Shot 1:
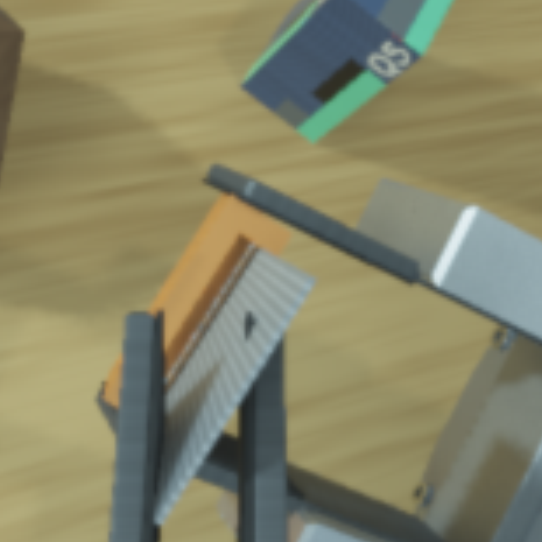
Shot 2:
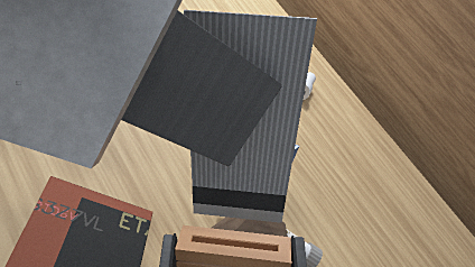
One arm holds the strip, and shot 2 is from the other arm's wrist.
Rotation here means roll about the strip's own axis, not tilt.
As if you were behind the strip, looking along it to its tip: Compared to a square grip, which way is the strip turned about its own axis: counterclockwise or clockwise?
Clockwise
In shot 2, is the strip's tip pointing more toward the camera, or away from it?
Away
